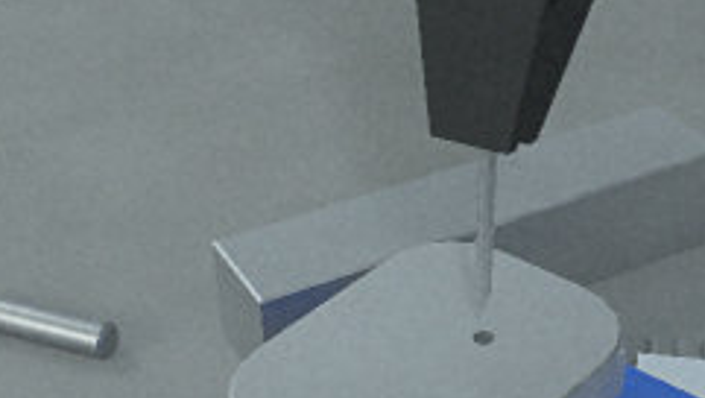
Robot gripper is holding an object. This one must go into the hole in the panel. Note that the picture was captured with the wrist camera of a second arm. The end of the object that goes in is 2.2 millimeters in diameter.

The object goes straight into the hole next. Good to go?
Yes. It's lined up and straight, so guide it straight in.
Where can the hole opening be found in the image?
(483, 337)
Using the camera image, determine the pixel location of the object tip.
(482, 312)
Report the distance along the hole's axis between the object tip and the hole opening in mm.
4.5 mm
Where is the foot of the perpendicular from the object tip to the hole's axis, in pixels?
(484, 311)
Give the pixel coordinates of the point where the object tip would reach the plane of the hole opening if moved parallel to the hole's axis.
(481, 338)
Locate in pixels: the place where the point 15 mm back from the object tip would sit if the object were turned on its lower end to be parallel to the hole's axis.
(485, 218)
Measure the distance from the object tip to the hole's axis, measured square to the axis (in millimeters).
0.3
